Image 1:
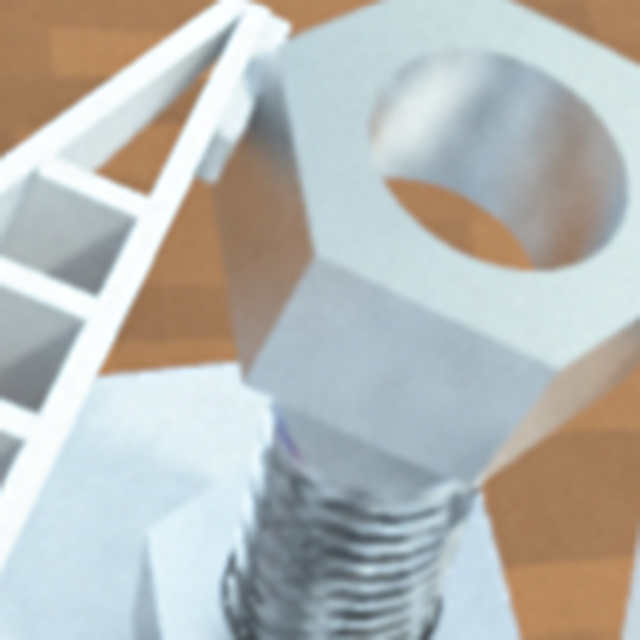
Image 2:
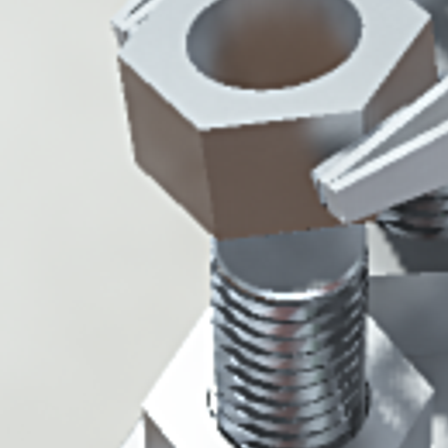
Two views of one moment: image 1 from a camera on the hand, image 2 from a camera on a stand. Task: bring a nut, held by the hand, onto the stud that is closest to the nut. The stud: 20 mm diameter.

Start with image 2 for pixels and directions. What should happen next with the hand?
Swing the nut's rear end 6° right and 8° to the near side, pivoting on its leading end. Then push it straight on.
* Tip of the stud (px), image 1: (389, 401)
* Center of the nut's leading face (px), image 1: (422, 283)
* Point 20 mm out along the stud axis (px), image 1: (431, 254)
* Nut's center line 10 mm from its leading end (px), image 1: (468, 210)
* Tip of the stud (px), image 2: (289, 237)
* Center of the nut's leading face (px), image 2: (290, 146)
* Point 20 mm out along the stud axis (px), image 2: (289, 125)
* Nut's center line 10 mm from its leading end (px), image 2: (280, 81)
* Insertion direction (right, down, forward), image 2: [-0.06, 0.72, 0.69]
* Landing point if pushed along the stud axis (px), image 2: (289, 237)
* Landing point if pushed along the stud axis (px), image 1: (388, 401)
